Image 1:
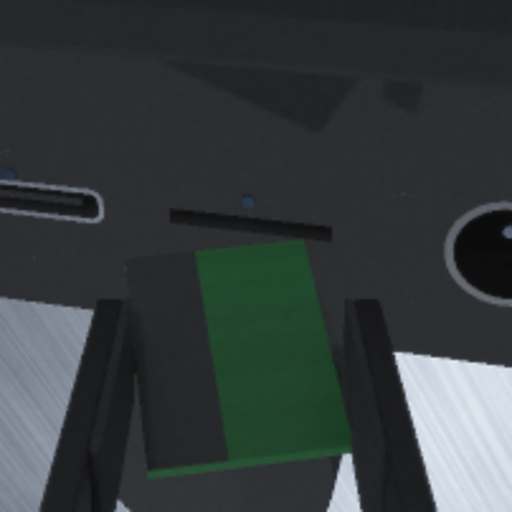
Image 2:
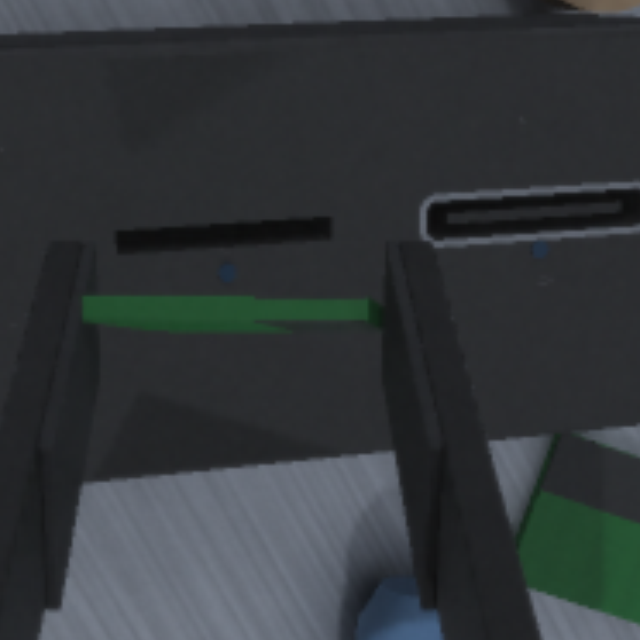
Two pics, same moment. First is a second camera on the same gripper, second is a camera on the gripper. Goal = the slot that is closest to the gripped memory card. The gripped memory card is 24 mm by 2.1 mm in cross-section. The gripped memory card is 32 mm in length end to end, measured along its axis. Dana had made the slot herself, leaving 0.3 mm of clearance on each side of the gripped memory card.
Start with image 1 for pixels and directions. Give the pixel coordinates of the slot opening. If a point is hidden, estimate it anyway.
(249, 224)

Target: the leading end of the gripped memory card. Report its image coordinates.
(214, 253)

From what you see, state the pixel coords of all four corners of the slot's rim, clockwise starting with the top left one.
(169, 208), (331, 226), (331, 242), (170, 222)

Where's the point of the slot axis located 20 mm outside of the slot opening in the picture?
(214, 306)

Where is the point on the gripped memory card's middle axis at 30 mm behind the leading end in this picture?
(248, 447)

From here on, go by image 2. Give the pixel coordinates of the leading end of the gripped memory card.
(272, 321)

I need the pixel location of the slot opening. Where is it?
(225, 235)

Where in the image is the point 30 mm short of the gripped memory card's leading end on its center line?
(226, 310)

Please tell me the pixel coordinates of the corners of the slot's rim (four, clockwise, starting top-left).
(115, 230), (331, 216), (332, 239), (116, 255)

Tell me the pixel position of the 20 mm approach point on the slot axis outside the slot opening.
(273, 266)

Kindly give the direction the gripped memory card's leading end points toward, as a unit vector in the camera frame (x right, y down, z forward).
[0.15, 0.17, 0.97]

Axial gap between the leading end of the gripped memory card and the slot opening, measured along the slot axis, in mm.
16.6 mm

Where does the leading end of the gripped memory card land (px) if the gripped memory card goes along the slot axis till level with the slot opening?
(233, 291)

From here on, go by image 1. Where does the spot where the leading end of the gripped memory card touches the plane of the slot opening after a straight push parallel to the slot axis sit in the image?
(244, 188)

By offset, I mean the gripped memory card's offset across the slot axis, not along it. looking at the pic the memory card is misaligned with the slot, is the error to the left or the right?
to the left

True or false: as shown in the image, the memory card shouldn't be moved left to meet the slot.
True

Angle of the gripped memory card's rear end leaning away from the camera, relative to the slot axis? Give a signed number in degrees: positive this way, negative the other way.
+6

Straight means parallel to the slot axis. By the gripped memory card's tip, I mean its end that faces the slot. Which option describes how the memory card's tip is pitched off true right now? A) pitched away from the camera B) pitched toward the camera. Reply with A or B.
B

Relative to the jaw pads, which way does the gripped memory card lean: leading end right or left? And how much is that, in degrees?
left, 8 degrees

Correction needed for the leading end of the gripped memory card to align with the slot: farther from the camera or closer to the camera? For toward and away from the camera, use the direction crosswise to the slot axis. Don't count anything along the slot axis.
farther

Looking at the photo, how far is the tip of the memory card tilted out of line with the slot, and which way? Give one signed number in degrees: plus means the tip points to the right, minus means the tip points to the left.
-26°

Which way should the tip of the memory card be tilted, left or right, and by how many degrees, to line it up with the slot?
Right, 26 degrees

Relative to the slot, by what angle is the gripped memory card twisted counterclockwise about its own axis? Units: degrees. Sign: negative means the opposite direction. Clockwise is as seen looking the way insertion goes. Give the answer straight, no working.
-3

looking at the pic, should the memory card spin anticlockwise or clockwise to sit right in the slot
anticlockwise

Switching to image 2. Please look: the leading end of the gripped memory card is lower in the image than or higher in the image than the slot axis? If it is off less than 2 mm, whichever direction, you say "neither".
lower

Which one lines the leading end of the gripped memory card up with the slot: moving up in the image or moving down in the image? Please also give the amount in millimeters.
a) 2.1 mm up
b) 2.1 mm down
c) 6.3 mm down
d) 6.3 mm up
d
